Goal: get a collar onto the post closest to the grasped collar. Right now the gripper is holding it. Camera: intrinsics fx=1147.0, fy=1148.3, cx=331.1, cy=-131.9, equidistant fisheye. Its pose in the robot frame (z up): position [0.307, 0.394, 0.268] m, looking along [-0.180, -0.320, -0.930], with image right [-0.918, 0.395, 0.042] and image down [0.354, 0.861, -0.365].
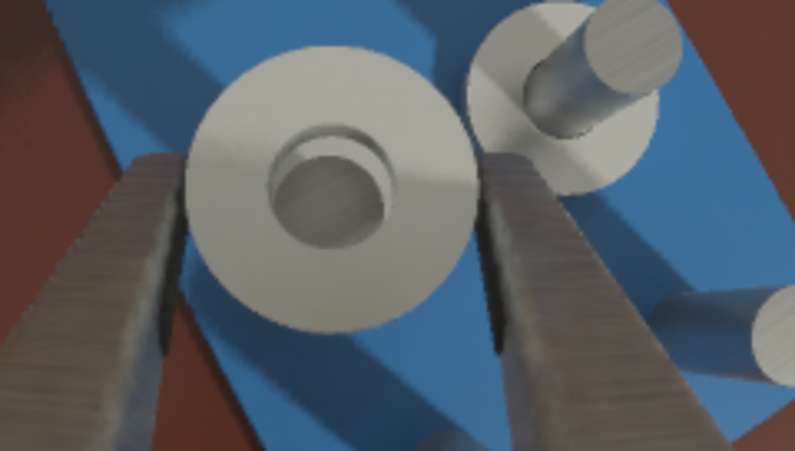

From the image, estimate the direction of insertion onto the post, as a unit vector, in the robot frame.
[0.00, 0.00, -1.00]
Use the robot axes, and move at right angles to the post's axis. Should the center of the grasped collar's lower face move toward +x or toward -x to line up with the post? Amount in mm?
0.4 mm +x
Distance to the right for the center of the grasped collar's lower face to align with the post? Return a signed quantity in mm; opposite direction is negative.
0.0
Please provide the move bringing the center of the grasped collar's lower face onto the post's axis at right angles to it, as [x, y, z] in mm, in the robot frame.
[0.4, 0.9, 0.0]
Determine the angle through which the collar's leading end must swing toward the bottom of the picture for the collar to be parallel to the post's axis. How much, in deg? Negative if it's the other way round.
-4
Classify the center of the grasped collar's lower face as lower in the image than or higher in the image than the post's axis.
higher
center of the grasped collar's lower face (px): (331, 195)
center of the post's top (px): (328, 209)
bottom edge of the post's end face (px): (328, 264)
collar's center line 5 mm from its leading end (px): (331, 188)
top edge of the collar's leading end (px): (331, 62)
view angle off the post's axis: 5°
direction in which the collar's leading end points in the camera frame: [0.00, 0.43, 0.90]
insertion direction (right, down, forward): [-0.04, 0.37, 0.93]
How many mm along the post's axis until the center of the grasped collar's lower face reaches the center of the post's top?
Can't tell exactly from nearly end-on: roughly 2 to 17 mm. A side view would help.
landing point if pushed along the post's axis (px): (328, 201)
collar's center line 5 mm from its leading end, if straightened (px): (333, 191)
